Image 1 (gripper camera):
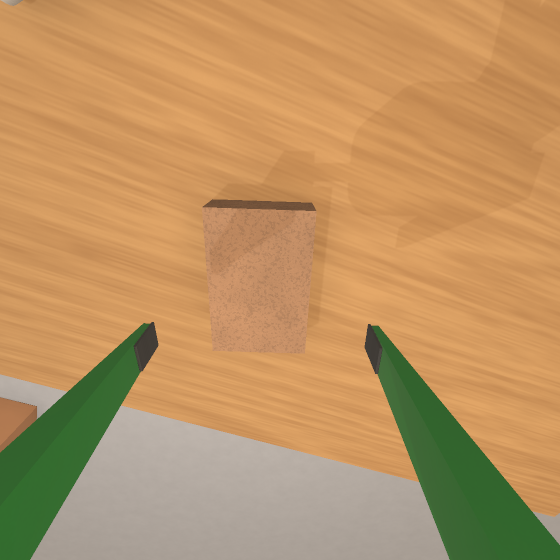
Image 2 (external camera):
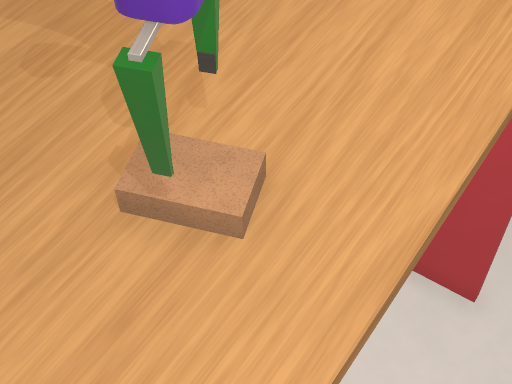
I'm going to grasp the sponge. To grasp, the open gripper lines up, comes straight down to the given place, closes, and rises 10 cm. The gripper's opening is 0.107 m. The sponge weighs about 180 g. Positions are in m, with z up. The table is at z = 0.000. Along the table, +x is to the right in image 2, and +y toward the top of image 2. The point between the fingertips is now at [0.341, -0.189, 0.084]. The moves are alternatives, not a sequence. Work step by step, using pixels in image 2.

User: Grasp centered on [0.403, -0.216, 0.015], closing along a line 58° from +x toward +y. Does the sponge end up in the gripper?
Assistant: Open fingertips: [233, 248] and [303, 159]
Their height above the table: 0.015 m
Way in: clear.
The fingers overlap it by 0.015 m from their tips.
They only catch its edge, so the first finger pushes it aside.
Answer: No.

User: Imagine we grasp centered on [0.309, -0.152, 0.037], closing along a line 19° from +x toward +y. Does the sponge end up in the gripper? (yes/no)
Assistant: Open fingertips: [94, 143] and [217, 112]
Their height above the table: 0.037 m
Way in: clear.
Between the pads: nothing. They close 0.007 m short of it.
Answer: no

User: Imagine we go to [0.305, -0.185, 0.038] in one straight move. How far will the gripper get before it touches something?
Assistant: Path of the gripper's tip: [187, 119] to [148, 155]
Height above the table: 0.084 m to 0.038 m
Nothing is in the way.
Answer: All the way

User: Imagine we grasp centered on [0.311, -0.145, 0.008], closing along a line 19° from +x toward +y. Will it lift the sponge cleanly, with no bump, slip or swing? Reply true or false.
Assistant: Open fingertips: [104, 160] and [221, 129]
Their height above the table: 0.008 m
Way in: clear.
The fingers overlap it by 0.022 m from their tips.
They meet a corner or a slope.
That's too steep for friction to hold.
Answer: false

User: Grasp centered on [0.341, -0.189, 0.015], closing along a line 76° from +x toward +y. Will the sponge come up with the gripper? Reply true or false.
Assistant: Open fingertips: [174, 228] and [212, 132]
Their height above the table: 0.015 m
Way in: clear.
The fingers overlap it by 0.015 m from their tips.
Width at the pads: 0.069 m
Once gripped, the pads press on it head-on.
Weight: about 180 g
Center of mass: [193, 182], 0.000 m horizontally from the middle of where it's gripped
The pads can hold that.
Answer: true

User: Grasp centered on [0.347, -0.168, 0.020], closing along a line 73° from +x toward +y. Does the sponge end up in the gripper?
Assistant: Open fingertips: [179, 202] and [222, 111]
Their height above the table: 0.020 m
Way in: a finger hits the sponge at [186, 198].
Answer: No
